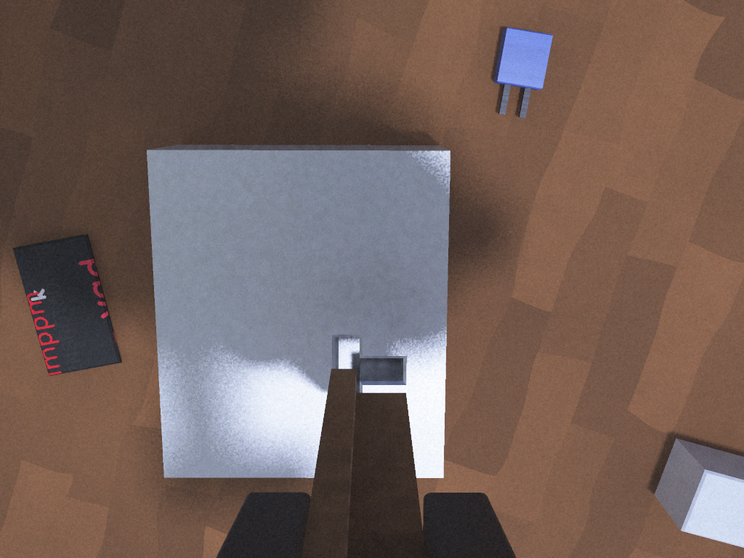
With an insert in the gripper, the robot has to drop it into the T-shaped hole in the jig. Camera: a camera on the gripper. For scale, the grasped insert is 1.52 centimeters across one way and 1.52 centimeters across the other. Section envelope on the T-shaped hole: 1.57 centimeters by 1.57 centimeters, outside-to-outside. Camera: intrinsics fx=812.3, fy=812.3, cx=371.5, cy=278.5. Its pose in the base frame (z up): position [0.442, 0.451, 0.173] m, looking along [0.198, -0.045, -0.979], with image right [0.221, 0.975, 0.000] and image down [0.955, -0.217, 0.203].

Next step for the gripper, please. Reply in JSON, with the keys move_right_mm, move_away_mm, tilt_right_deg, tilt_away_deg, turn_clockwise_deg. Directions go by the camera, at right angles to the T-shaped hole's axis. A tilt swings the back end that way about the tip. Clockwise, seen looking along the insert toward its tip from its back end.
{"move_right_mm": 0.1, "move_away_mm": 0.0, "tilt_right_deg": 0, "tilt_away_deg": 0, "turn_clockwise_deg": 0}

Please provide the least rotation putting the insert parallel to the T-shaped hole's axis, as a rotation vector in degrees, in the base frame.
[0, 0, 0]

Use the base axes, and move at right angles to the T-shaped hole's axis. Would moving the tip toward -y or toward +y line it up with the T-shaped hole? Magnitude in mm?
+y, 0.1 mm

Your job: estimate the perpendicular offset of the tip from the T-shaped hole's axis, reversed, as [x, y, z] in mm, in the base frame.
[0.0, 0.1, 0.0]
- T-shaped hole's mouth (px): x=369, y=370
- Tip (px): x=368, y=404
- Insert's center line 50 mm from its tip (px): x=367, y=527
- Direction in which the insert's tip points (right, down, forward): [0.00, -0.20, 0.98]

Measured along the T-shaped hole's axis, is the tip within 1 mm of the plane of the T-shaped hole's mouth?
No
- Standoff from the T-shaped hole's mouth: 22.1 mm
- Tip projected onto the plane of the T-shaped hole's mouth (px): x=369, y=370
